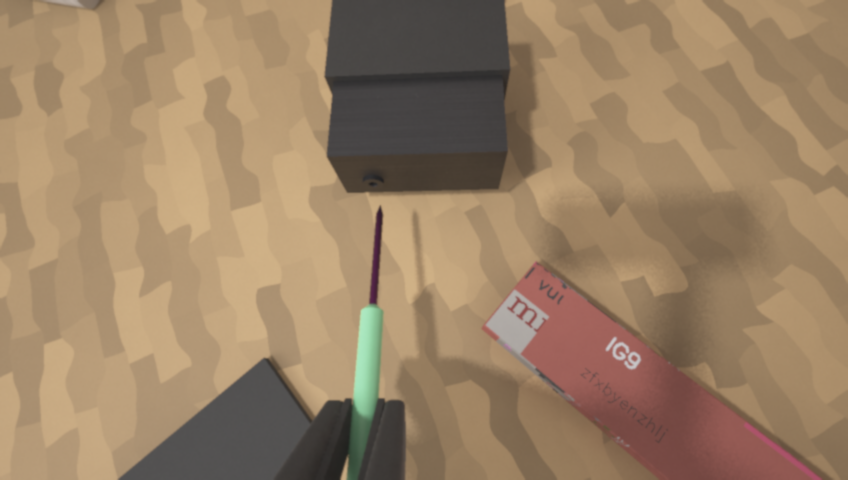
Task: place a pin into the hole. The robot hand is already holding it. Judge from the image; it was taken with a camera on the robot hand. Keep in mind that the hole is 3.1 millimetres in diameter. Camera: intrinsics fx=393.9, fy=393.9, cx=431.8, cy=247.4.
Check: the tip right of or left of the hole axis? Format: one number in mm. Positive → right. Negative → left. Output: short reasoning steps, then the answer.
Tip at (380, 205), hole at (373, 184)
Gap along the axis ≈ 8.5 mm
Pushed straight in, it lands at (381, 184)
Its miss has a component of 8.1 px right
Scale that way ≈ 2.74 px/mm
Offset = 8.1 / 2.74 = 3.0 mm
Answer: 3.0
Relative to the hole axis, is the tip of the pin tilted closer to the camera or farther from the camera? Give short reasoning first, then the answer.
If it were straight, the pin would be seen about 66° from end-on
It's seen about 55° from end-on
Its tail end leans 66 - 55 = 11° closer to the camera, so its tip points farther from the camera
Answer: Farther
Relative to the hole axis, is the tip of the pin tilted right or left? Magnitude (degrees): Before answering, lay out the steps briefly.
Tip at (380, 205)
50 mm back along its center line: (370, 341)
If it were straight, that would be at (374, 347)
The difference has a component of 4.7 px left
At about 3.25 px/mm, that's 4.7 / 3.25 = 1.4 mm
Its tail end leans asin(1.4 / 50) = 2° that way, so its tip points right
Answer: Right, 2°
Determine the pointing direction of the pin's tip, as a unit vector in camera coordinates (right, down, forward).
[0.00, -0.87, 0.49]
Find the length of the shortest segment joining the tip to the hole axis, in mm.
3.1 mm
